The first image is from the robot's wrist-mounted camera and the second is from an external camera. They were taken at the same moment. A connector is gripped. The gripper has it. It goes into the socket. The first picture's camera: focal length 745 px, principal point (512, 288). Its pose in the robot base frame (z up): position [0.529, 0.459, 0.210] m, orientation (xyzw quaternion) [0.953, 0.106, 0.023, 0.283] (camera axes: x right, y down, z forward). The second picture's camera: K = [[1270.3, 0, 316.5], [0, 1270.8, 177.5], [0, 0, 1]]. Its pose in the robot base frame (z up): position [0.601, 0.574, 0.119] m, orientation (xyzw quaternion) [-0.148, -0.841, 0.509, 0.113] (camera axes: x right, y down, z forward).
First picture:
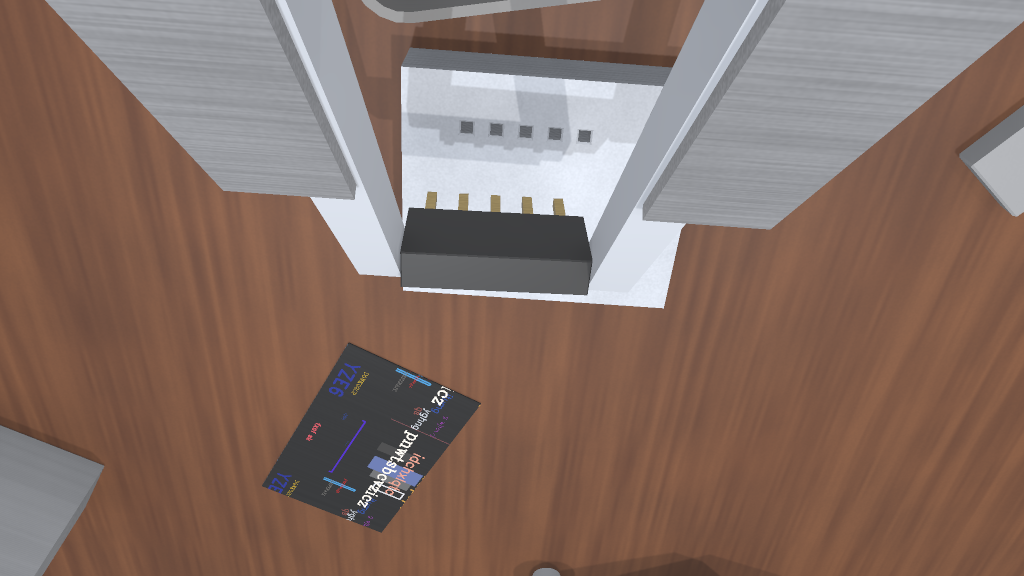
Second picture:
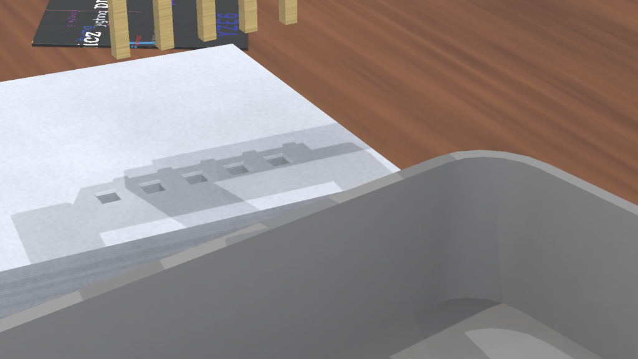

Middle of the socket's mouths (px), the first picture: (525, 132)
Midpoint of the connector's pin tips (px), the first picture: (495, 199)
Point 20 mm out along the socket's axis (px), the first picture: (525, 162)
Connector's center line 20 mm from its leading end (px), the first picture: (495, 238)
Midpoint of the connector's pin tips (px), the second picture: (207, 38)
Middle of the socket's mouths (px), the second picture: (196, 177)
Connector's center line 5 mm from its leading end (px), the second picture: (206, 11)
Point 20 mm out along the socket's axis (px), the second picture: (196, 69)
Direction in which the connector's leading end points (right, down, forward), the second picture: [0.00, 0.89, 0.46]
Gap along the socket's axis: 0.0208 m
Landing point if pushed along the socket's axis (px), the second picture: (207, 145)
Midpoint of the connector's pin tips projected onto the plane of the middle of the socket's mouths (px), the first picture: (497, 166)
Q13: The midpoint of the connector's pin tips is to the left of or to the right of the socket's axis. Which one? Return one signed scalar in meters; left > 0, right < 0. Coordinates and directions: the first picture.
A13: 0.0072
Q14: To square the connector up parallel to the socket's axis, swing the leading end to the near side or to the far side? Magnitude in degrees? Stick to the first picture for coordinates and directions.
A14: 1° to the far side
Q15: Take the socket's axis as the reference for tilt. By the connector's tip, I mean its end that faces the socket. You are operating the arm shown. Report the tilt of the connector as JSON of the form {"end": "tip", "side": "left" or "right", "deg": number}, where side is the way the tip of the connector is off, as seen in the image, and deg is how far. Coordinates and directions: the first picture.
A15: {"end": "tip", "side": "left", "deg": 2}
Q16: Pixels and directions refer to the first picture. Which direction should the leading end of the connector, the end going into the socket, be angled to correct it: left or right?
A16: right
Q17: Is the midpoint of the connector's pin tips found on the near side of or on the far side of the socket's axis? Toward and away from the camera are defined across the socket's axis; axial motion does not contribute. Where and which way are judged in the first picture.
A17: Far side
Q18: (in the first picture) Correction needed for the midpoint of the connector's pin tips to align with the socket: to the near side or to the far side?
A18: Near side
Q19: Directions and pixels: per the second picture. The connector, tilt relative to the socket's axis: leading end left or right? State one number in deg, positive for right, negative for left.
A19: 2
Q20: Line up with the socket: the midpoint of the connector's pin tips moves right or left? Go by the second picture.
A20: Left
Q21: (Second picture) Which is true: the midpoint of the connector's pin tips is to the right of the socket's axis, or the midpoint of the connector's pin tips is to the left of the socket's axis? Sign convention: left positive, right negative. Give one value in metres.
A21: -0.0019
